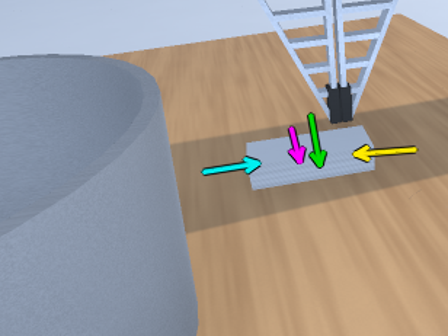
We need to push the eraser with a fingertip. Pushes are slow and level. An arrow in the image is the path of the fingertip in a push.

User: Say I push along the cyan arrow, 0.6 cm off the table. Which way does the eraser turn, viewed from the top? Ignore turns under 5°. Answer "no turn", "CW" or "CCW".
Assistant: no turn

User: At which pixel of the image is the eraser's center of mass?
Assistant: (309, 156)

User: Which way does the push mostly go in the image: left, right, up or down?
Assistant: right

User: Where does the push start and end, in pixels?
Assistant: From (204, 171) to (258, 163)
